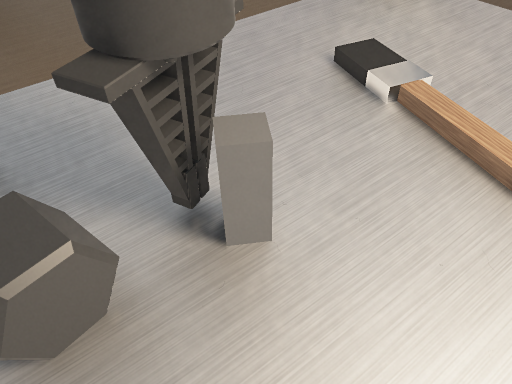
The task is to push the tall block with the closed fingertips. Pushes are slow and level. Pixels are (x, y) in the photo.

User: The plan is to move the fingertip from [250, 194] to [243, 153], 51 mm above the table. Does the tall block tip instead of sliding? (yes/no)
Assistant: yes
